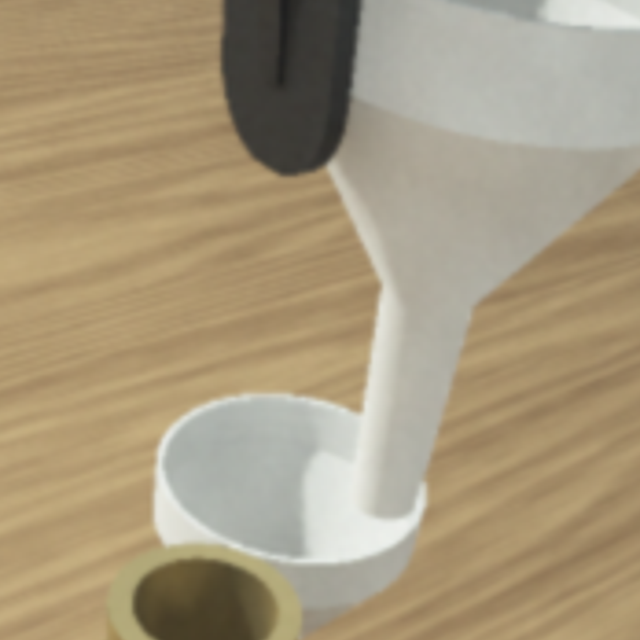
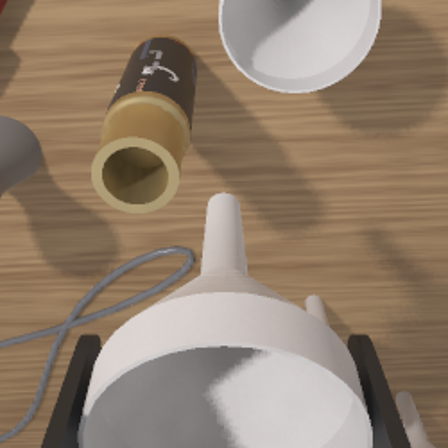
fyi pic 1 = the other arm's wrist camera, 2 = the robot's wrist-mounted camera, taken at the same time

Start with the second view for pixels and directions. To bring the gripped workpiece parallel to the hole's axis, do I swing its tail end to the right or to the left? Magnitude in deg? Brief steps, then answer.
Tip at (223, 206)
50 mm back along its center line: (224, 358)
If it were straight, that would be at (225, 358)
The difference has a component of 1.3 px to the left
At about 5.37 px/mm, that's 1.3 / 5.37 = 0.2 mm
Its tail end leans asin(0.2 / 50) = 0° that way
Answer: 0 degrees
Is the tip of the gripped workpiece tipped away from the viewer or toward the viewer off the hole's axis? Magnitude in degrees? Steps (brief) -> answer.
If it were straight, the gripped workpiece would be seen about 34° from end-on
It's seen about 34° from end-on
Its tail end leans 34 - 34 = 0°
Answer: 0 degrees
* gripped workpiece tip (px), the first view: (383, 499)
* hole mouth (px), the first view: (206, 606)
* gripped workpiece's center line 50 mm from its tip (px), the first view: (467, 118)
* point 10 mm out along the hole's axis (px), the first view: (213, 546)
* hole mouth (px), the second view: (135, 176)
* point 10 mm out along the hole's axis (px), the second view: (130, 196)
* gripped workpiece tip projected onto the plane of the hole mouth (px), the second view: (223, 185)
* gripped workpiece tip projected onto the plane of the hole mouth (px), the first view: (369, 561)
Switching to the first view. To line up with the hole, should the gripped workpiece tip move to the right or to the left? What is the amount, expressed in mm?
left, 20.1 mm
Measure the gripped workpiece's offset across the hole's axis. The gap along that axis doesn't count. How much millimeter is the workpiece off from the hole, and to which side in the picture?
20.1 mm to the right
